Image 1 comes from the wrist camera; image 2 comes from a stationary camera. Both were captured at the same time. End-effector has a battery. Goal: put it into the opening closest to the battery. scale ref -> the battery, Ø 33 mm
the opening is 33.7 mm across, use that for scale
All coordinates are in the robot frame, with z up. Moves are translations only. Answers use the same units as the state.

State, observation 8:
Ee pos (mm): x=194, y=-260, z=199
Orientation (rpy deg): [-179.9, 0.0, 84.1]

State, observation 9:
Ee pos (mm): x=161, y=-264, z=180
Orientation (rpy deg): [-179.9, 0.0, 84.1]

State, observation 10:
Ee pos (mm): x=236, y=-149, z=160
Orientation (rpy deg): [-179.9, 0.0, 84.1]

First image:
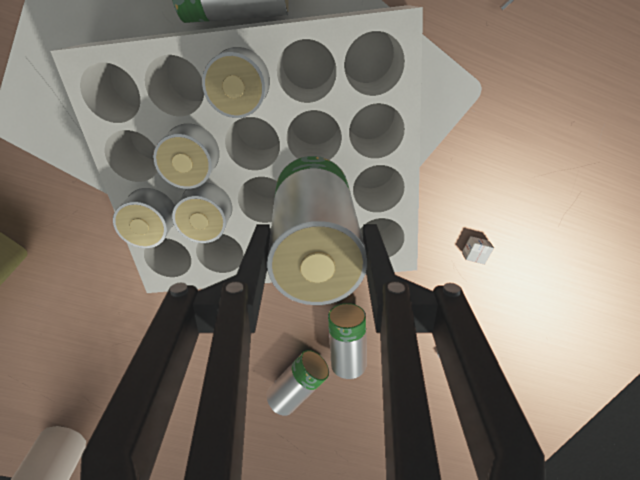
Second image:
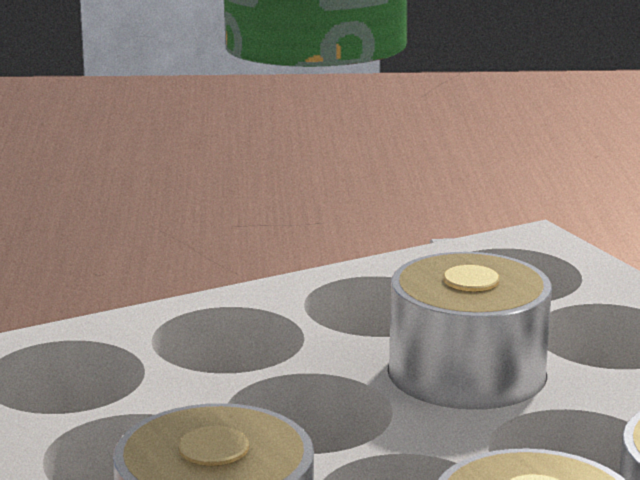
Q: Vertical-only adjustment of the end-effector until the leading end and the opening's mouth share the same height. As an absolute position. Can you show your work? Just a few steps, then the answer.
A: Now at x=236, y=-149, z=160
Move by x=0, y=0, z=-75
x: 236 + 0 = 236
y: -149 + 0 = -149
z: 160 - 75 = 85
Answer: x=236, y=-149, z=85
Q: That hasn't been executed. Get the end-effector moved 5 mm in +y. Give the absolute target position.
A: x=236, y=-144, z=160
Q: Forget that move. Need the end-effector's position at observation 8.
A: x=194, y=-260, z=199
